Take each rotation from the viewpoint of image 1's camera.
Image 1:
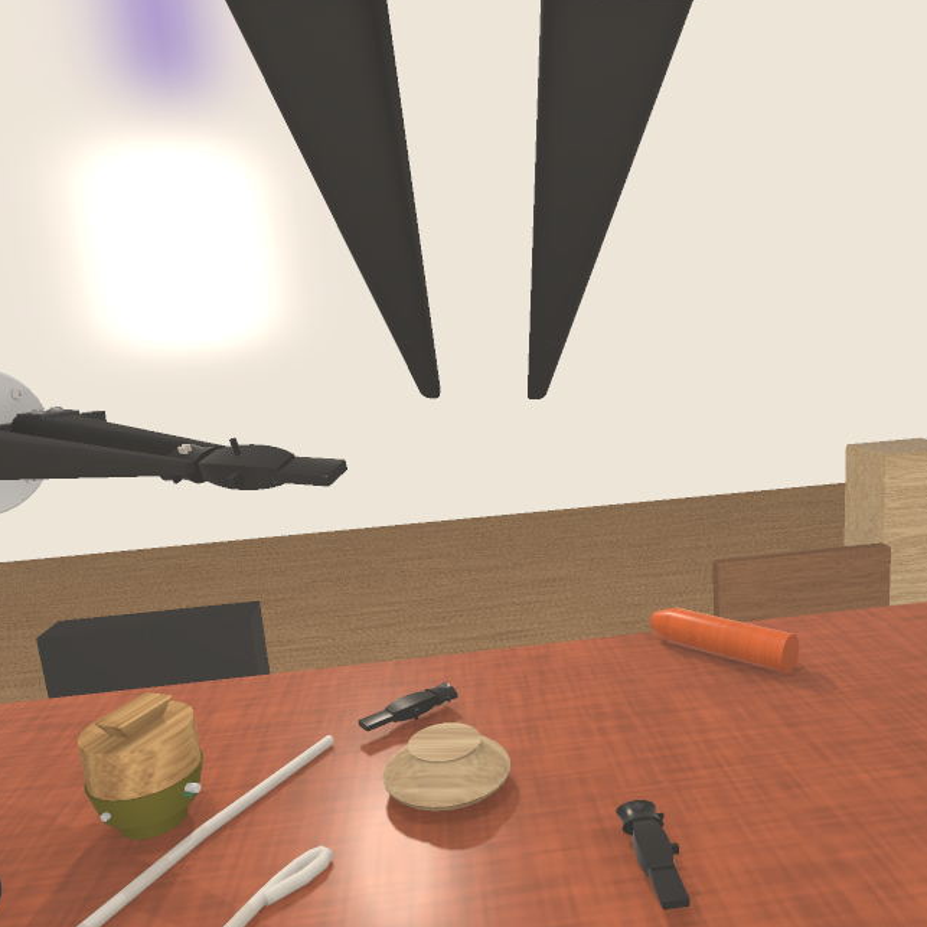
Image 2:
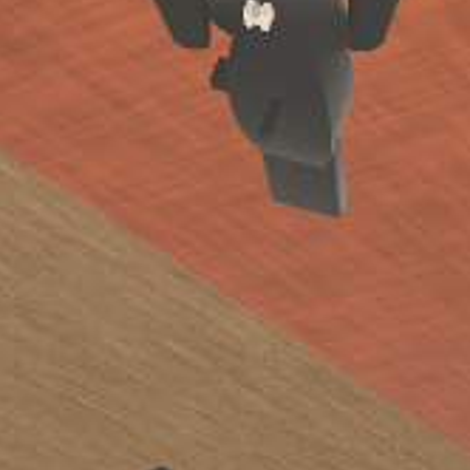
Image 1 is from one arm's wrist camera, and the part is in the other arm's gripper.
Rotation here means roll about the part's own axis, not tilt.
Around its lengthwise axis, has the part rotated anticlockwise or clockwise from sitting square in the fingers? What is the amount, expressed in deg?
17.5° anticlockwise
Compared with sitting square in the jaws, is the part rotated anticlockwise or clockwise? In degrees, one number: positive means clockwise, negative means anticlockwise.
-17.5
